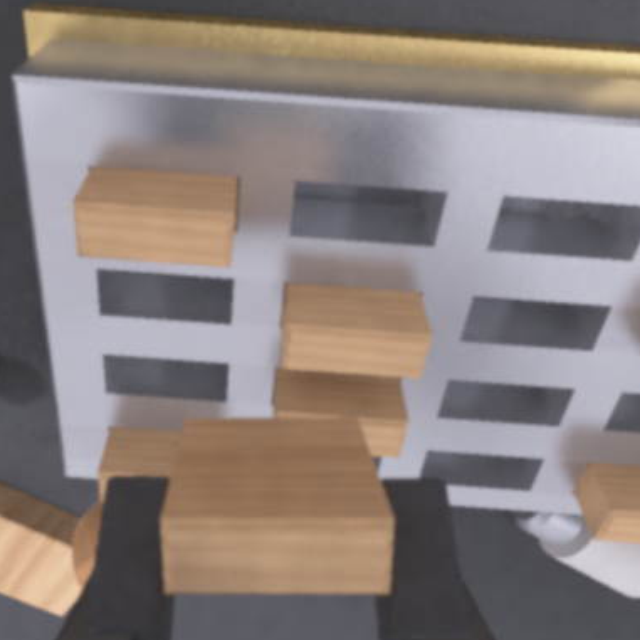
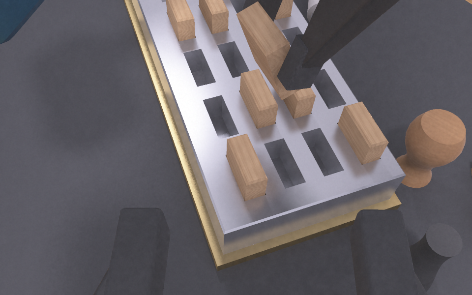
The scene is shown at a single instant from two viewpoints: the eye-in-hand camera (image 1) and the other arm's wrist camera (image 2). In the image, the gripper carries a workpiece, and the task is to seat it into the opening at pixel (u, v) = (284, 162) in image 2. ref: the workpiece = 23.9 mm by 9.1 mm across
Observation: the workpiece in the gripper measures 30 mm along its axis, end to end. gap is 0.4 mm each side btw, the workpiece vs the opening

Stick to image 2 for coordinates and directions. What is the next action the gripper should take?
Swing the workpiece's tail end 16.3° to the right and 10.3° further from the camera, pivoting on its leading end. Twist it 4.9° clockwise, as seen from its tail end. Move the workpiece 9.7 mm to the right and 17.4 mm nearer to the camera. Then slide it straight in.
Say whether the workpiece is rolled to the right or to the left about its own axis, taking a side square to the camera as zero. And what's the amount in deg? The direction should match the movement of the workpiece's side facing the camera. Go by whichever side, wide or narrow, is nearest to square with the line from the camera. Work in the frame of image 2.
12.6° right
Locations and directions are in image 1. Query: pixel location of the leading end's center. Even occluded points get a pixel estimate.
(271, 445)
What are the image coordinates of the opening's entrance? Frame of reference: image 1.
(165, 297)
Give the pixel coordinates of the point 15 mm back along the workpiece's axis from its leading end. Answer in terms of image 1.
(273, 494)
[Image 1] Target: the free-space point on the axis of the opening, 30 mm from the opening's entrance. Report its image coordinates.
(139, 402)
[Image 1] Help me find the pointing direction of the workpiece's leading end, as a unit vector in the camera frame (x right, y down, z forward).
[0.03, -0.32, 0.95]
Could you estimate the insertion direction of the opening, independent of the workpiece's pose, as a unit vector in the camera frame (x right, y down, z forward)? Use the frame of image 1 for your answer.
[0.05, -0.62, 0.79]
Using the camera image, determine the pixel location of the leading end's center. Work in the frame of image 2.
(278, 75)
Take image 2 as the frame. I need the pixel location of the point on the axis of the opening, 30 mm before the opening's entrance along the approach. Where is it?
(293, 122)
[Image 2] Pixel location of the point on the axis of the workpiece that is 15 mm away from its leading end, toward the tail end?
(270, 52)
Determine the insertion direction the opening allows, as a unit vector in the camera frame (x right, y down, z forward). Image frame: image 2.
[-0.03, 0.55, 0.83]
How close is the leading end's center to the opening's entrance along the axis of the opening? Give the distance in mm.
36.1 mm
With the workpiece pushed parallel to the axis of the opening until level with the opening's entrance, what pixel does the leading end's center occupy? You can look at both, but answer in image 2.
(269, 127)
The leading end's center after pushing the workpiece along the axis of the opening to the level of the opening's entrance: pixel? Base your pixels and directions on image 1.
(273, 309)
